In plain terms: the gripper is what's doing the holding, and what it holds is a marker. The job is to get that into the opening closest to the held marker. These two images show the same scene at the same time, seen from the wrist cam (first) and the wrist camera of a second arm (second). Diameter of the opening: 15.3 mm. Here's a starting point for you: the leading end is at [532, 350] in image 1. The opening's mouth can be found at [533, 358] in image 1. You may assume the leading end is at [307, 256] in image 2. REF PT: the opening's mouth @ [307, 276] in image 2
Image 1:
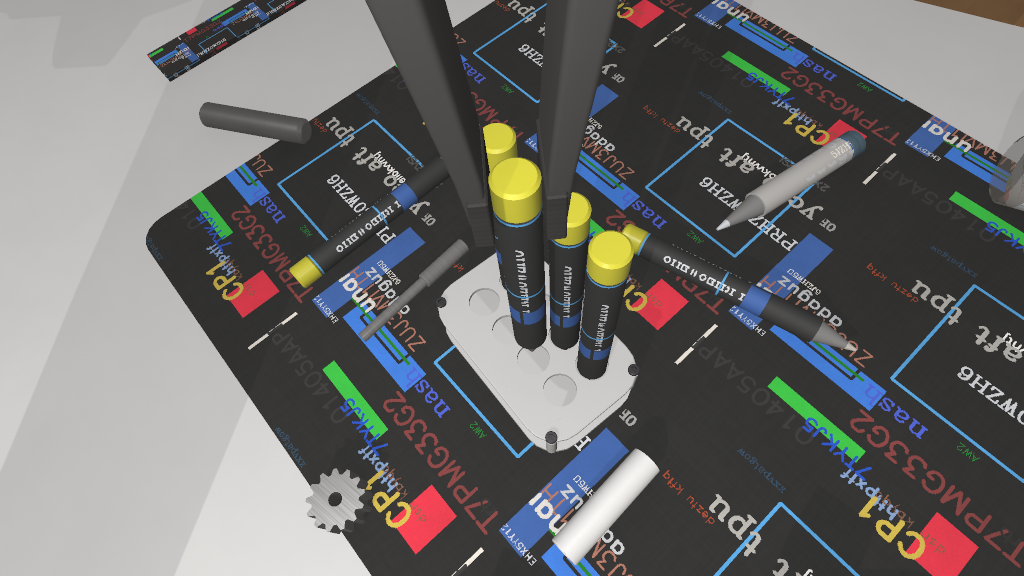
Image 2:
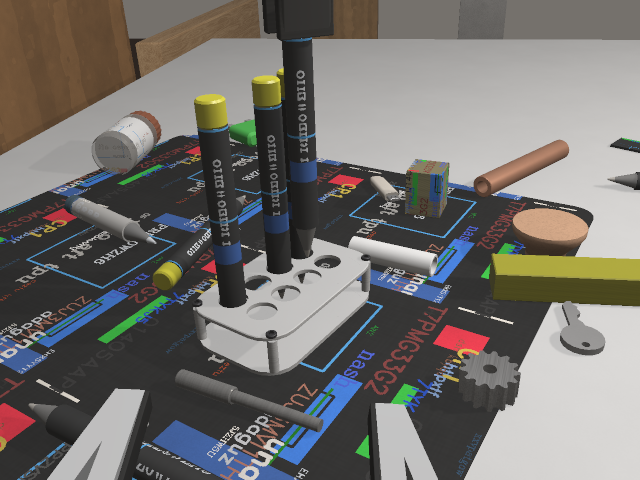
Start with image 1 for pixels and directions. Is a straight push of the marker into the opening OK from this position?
Yes. It's lined up and straight, so slide it straight in.
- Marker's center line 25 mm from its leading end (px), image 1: [529, 328]
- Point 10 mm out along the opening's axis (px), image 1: [532, 351]
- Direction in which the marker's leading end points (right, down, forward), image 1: [0.07, 0.45, 0.89]
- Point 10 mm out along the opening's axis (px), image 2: [306, 260]
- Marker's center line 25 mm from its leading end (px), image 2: [305, 213]
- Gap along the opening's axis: 12.5 mm
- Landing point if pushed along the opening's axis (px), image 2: [308, 276]
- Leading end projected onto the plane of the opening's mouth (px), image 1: [533, 360]
